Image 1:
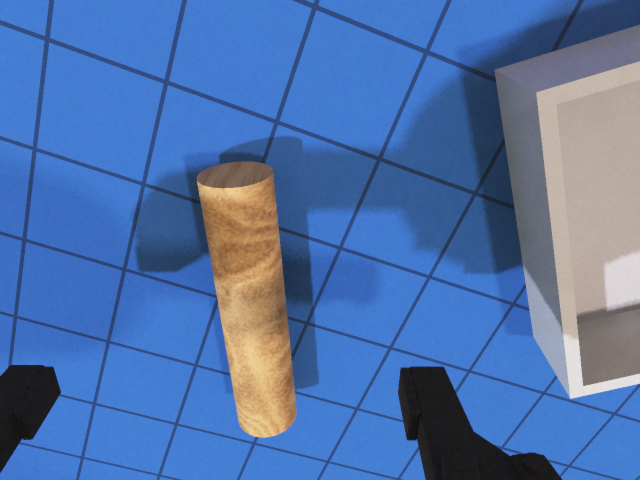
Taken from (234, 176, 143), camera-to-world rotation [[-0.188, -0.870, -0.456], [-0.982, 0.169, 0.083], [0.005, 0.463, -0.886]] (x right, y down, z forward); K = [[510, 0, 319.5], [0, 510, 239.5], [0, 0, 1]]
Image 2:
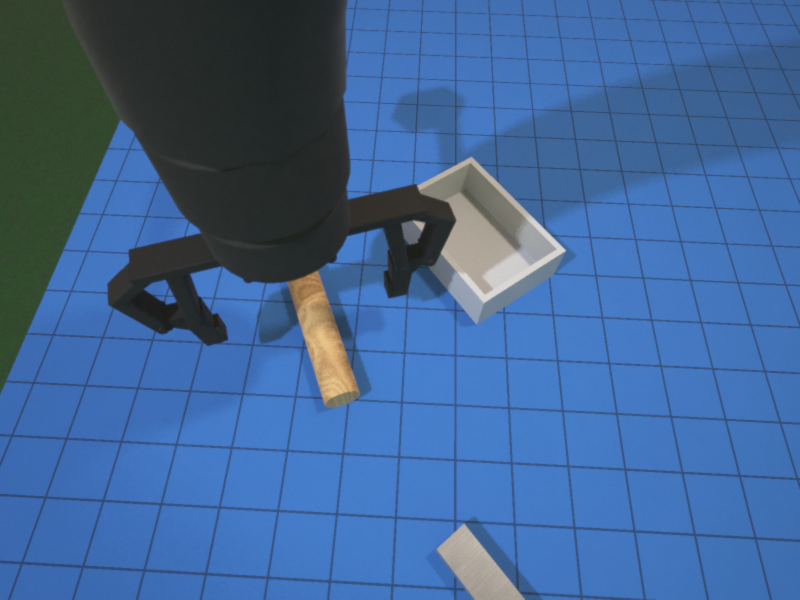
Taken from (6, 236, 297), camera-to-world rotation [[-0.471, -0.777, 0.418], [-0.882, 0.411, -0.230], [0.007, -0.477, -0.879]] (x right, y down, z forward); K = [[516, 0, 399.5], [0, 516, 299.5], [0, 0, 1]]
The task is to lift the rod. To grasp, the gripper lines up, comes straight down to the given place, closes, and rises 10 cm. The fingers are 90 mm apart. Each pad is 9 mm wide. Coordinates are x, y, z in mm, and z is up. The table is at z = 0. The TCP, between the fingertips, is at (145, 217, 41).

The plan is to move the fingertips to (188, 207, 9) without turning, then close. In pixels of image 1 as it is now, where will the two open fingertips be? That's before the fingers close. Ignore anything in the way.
(80, 180) and (403, 182)

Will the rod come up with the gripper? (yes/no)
yes
